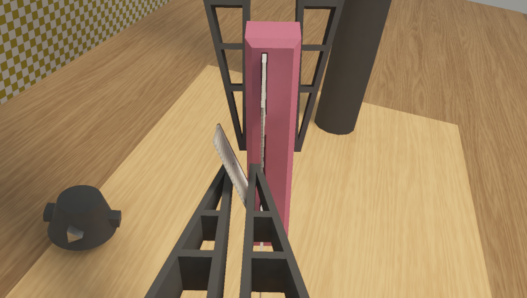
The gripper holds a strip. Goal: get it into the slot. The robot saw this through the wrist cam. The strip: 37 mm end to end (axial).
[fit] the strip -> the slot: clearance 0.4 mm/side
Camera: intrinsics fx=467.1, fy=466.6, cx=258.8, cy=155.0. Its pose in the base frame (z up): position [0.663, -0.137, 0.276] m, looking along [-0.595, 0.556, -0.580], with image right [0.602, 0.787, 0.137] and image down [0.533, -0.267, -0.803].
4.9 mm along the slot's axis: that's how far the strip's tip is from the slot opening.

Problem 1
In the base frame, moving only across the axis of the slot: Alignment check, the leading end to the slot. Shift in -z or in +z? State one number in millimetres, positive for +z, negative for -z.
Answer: -6.2

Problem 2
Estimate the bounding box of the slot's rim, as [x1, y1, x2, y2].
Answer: [260, 134, 266, 183]

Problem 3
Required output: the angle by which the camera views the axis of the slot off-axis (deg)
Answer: 40°

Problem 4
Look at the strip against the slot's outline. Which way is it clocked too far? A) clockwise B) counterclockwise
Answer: B

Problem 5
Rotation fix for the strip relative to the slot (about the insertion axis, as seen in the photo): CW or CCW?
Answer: CW

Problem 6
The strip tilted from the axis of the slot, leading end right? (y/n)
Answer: no

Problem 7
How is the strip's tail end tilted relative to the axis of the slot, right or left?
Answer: right

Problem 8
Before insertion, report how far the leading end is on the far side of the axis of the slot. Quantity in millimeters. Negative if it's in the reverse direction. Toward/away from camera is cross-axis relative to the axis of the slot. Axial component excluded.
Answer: -7.1

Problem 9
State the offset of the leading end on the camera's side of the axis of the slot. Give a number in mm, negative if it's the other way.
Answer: +7.1

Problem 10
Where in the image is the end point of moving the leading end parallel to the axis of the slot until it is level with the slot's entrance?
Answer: (233, 144)

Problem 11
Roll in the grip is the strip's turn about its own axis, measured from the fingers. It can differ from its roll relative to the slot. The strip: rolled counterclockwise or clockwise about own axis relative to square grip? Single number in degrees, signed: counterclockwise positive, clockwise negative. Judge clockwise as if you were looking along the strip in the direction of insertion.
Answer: +26

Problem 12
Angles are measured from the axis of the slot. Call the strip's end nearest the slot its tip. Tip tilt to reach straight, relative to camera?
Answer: 27° toward the camera.

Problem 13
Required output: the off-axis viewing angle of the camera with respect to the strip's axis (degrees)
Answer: 12°

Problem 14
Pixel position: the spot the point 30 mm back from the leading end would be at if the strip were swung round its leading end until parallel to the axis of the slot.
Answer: (225, 209)

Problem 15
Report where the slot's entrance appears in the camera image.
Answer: (263, 160)

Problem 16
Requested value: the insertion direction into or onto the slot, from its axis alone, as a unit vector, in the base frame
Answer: [-0.78, 0.62, 0.06]

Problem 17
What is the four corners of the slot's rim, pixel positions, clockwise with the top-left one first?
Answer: (260, 134), (266, 135), (265, 183), (260, 183)

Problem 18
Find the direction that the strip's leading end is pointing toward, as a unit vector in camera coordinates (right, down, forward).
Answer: [-0.05, -0.21, 0.98]

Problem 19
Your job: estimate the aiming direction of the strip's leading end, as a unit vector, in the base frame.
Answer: [-0.72, 0.56, -0.40]

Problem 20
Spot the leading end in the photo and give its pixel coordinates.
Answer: (232, 152)

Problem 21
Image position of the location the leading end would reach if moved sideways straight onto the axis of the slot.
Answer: (262, 168)
